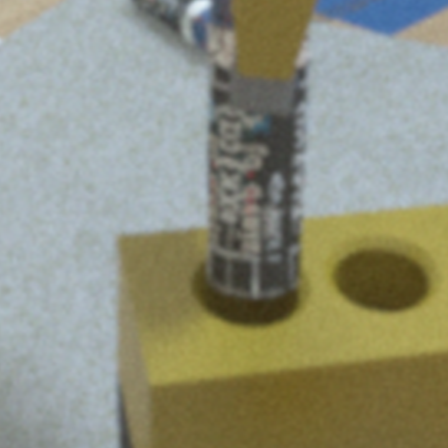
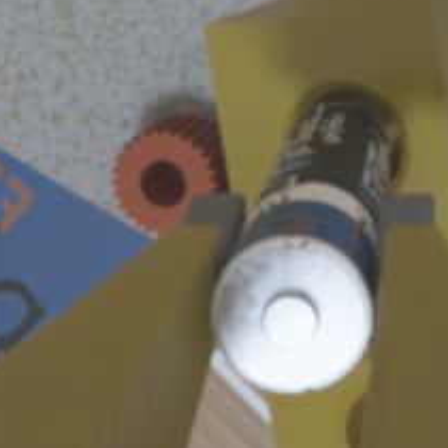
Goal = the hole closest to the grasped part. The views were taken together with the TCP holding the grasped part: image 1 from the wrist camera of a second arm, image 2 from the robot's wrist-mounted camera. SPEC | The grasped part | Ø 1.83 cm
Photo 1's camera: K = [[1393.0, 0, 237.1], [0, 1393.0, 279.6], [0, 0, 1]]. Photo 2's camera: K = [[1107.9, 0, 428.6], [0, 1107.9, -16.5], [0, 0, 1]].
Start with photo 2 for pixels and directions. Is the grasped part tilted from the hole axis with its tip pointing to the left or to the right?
Left
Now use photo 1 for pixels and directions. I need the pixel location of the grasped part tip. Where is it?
(253, 277)
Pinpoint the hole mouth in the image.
(250, 286)
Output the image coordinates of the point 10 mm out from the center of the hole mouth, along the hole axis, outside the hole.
(253, 247)
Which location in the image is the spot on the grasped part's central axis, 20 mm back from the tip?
(256, 181)
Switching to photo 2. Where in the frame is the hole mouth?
(345, 147)
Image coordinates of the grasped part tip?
(338, 154)
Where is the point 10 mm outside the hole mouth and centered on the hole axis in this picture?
(323, 165)
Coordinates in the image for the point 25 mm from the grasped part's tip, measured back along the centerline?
(324, 202)
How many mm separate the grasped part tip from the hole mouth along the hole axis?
2.6 mm
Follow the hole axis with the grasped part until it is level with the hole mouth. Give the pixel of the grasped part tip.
(343, 150)
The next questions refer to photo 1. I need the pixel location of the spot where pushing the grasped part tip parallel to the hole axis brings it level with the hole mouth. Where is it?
(252, 287)
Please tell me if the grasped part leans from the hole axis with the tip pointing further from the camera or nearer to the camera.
Nearer
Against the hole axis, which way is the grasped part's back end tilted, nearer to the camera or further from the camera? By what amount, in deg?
17 degrees further
